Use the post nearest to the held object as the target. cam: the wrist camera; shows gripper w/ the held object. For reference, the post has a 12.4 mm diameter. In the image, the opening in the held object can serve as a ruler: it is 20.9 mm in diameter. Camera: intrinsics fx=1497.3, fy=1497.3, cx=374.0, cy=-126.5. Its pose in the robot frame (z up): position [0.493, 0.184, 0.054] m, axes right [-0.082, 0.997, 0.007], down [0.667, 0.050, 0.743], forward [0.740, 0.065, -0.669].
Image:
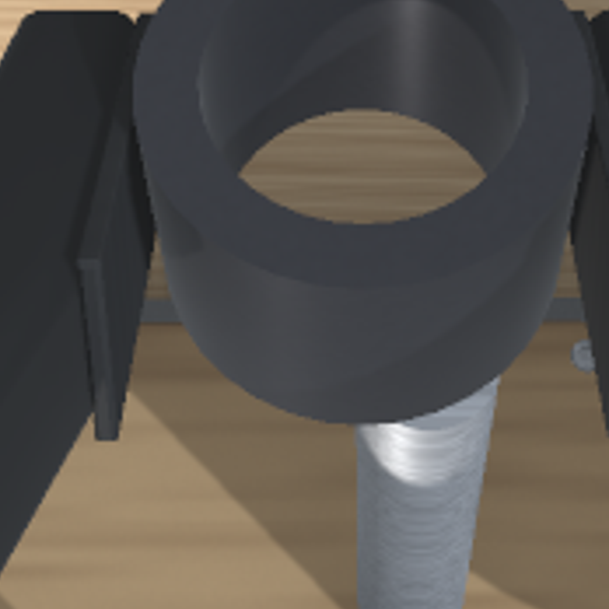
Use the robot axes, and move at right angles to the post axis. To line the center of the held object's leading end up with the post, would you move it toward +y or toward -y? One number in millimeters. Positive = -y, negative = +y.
-5.5
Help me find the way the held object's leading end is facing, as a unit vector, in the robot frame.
[1.00, 0.07, 0.00]
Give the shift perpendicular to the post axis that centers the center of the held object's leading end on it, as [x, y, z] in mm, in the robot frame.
[-0.4, 5.5, -0.4]
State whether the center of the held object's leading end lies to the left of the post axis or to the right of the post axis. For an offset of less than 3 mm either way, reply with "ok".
Left
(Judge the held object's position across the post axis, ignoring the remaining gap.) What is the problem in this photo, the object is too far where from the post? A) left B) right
A
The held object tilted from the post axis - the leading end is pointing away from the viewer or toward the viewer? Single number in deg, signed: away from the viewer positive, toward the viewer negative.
0.1
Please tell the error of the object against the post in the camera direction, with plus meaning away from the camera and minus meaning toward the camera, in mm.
-0.7 mm
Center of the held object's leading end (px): (362, 230)
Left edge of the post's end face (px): (355, 355)
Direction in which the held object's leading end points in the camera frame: [-0.01, 0.67, 0.74]
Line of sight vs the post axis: 24.2°
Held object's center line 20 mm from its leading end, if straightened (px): (361, 75)
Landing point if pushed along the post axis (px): (362, 363)
